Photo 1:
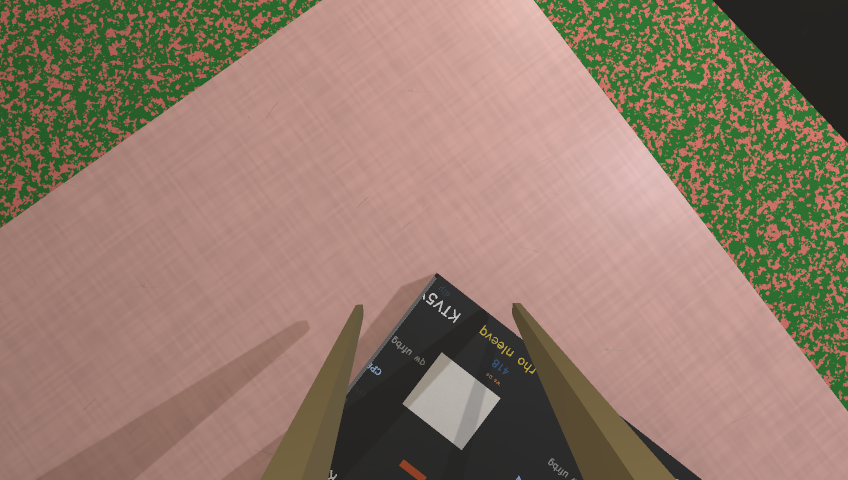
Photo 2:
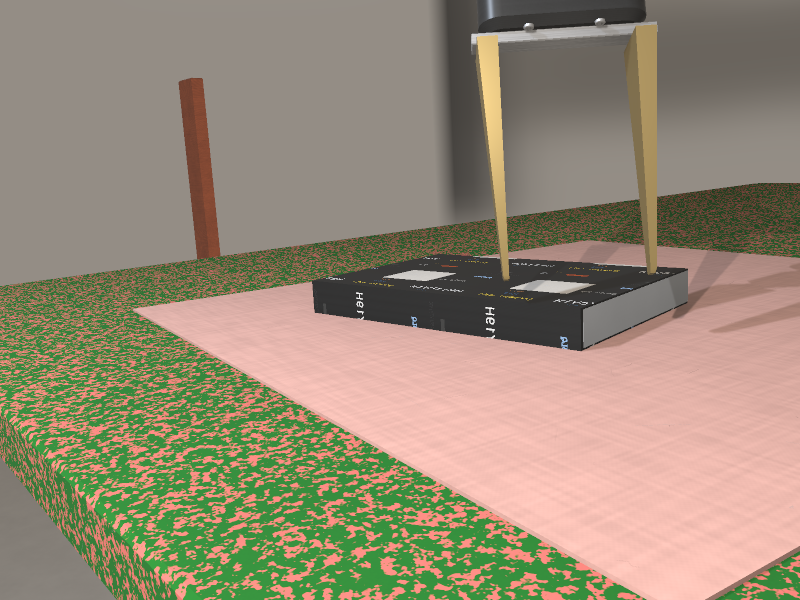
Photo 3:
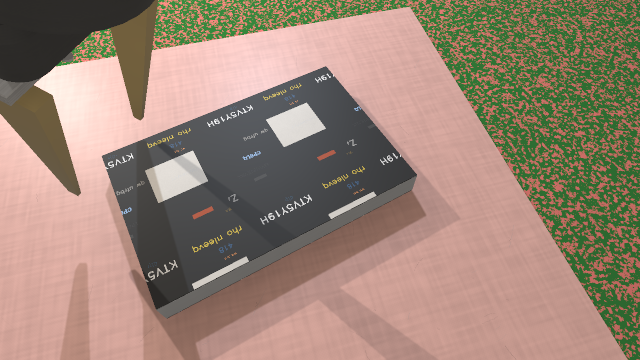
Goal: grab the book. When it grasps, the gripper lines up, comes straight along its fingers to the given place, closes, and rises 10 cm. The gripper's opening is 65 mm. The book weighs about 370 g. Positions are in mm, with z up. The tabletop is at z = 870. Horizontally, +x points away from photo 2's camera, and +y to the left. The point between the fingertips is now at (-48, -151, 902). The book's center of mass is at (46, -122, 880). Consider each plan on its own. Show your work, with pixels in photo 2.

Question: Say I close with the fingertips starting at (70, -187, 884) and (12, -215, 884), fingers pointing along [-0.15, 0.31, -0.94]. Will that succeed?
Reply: Open fingertips: (593, 272) and (671, 286)
Their height above the table: 14 mm
Way in: a finger hits the book at (592, 263).
Answer: No

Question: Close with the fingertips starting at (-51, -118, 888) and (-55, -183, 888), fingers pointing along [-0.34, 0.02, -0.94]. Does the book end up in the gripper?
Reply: Open fingertips: (510, 311) and (651, 305)
Their height above the table: 18 mm
Way in: clear.
The fingers overlap it by 3 mm from their tips.
They meet a corner or a slope.
That's too steep for friction to hold.
Answer: No
